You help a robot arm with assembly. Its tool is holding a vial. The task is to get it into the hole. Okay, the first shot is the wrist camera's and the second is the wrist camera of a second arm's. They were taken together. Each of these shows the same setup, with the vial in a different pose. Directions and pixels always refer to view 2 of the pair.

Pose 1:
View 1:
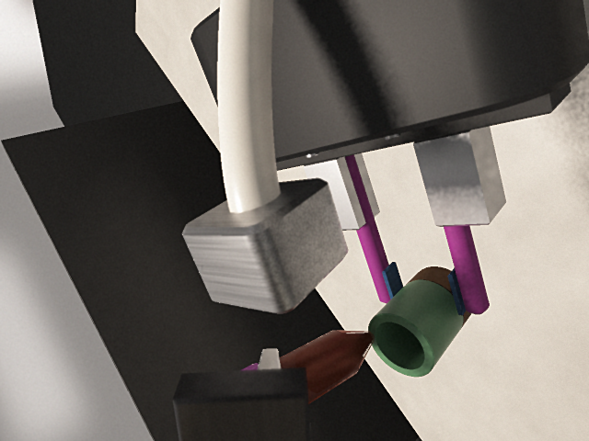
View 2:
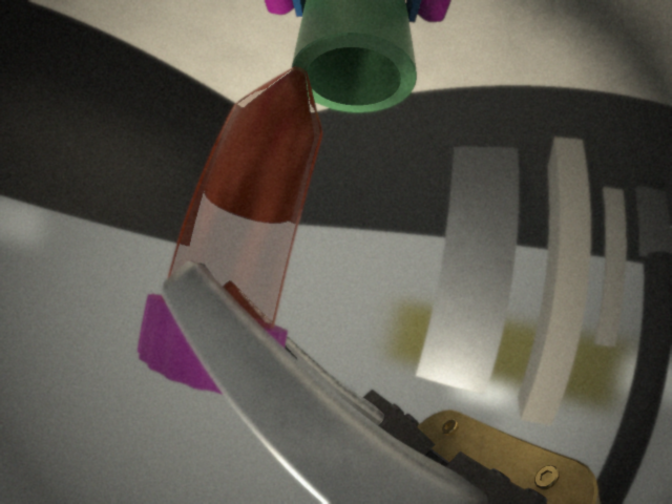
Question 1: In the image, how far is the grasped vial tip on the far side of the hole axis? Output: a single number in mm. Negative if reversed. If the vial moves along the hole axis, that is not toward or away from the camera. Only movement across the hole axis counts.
-1
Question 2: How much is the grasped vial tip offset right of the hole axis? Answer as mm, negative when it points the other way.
-12
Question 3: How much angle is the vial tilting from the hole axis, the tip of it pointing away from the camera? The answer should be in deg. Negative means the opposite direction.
9
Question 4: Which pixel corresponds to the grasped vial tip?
[298, 74]
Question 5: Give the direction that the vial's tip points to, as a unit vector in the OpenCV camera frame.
[0.21, -0.95, 0.23]

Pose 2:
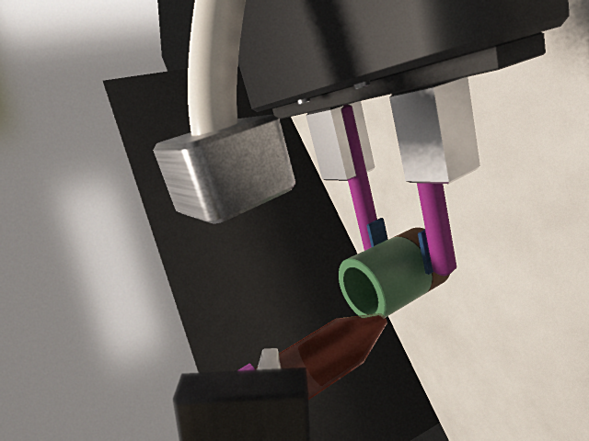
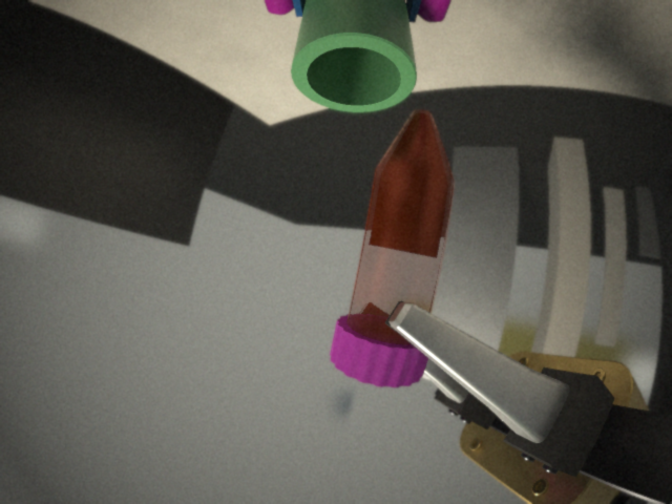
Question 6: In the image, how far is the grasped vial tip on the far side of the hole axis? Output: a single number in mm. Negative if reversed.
7
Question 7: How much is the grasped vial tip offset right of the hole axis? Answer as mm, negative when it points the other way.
15
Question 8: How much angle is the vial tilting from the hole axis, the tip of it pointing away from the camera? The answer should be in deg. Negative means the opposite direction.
-6
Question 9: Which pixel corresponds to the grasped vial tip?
[422, 113]
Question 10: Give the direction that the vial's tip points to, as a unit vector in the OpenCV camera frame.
[0.18, -0.98, -0.05]

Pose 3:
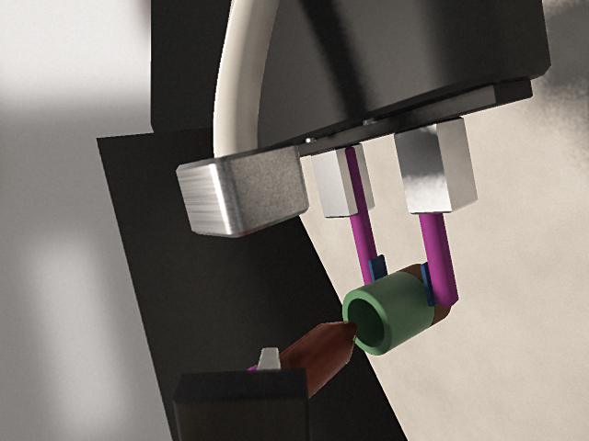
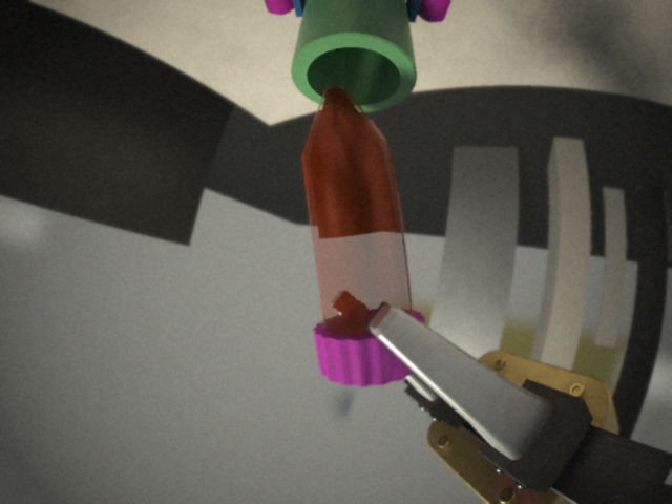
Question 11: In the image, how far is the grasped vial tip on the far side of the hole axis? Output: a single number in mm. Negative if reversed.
1
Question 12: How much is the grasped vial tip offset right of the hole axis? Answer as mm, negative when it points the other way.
-4
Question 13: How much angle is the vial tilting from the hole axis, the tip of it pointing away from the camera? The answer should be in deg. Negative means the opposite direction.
-4
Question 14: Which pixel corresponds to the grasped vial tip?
[334, 89]
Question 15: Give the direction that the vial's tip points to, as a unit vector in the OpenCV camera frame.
[-0.13, -0.99, 0.01]

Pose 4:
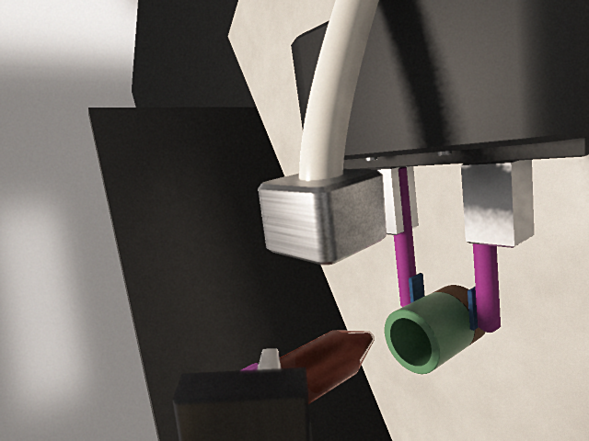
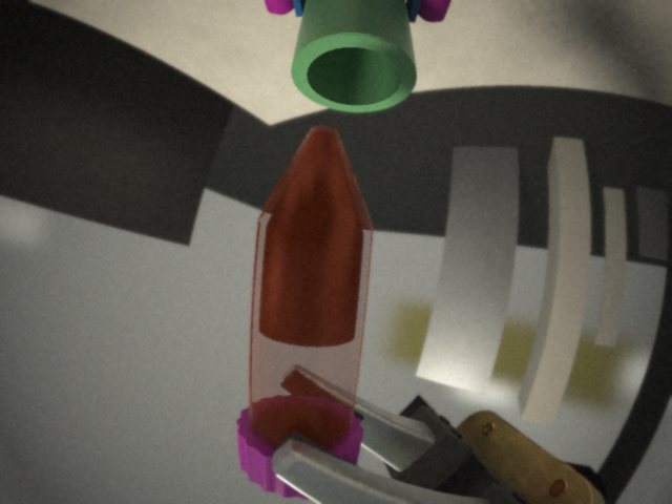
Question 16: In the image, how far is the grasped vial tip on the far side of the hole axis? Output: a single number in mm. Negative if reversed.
-8
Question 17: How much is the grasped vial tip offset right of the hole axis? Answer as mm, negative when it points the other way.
-5
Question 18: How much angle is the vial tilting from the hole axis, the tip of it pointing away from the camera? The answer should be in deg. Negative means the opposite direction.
-3
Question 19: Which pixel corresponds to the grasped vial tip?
[324, 131]
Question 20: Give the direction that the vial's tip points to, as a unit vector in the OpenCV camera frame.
[0.08, -1.00, 0.03]
